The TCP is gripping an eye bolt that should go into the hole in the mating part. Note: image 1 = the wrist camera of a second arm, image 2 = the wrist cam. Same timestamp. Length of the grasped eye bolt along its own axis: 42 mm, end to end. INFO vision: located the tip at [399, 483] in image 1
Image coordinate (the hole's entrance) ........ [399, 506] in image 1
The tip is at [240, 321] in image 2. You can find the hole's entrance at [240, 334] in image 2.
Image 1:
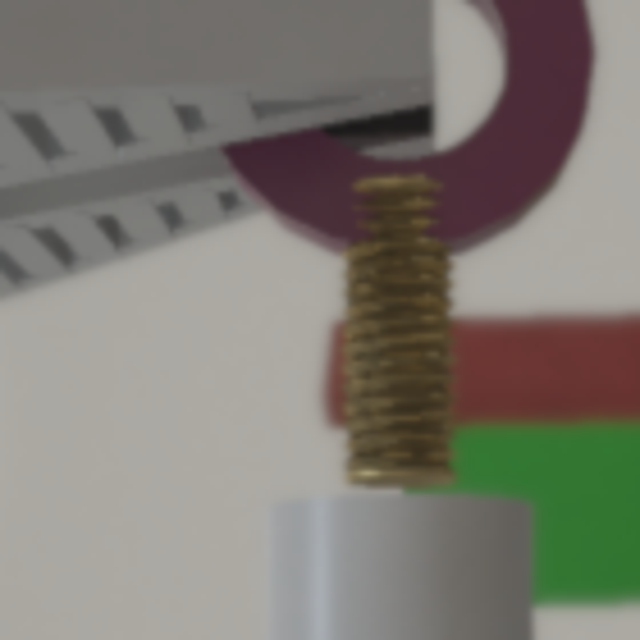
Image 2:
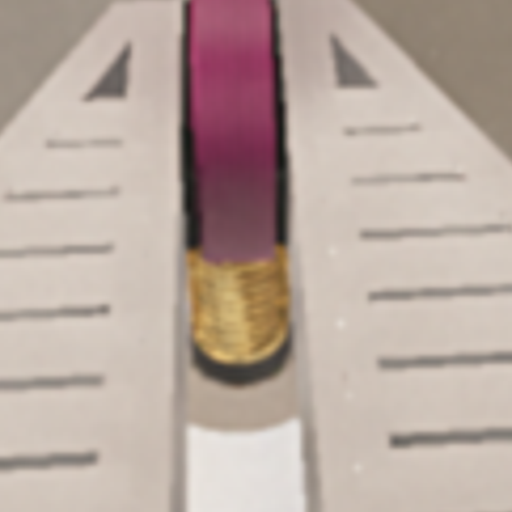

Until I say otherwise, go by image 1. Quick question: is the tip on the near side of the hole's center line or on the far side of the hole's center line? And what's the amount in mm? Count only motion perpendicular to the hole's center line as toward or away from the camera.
0.0 mm
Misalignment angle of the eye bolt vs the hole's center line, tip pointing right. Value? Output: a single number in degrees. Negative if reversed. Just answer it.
0
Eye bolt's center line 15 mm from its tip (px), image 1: [398, 262]
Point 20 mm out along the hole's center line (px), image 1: [398, 212]
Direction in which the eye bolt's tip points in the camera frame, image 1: [0.01, 0.99, -0.12]
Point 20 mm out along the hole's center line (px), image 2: [234, 160]
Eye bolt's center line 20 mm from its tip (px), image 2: [234, 146]
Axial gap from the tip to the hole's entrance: 1.5 mm
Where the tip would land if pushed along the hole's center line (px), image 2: [240, 333]
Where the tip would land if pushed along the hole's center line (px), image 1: [399, 506]
